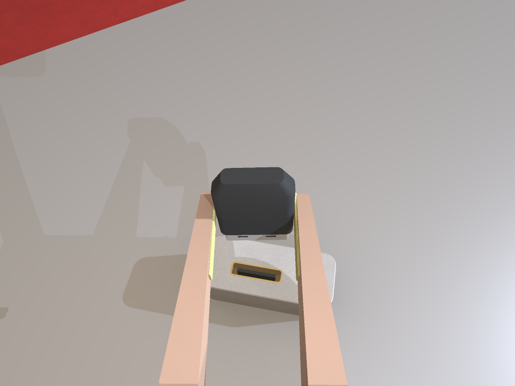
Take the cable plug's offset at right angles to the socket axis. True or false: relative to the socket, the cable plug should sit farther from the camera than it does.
True

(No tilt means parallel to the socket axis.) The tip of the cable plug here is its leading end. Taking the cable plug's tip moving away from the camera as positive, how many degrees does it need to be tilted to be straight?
3°

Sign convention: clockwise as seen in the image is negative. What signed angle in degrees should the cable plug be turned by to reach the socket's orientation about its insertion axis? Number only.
-10

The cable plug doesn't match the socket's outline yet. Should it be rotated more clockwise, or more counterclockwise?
It should be rotated more clockwise.

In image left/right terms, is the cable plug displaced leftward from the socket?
No

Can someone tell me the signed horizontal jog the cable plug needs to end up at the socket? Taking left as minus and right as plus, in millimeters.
-1.2 mm
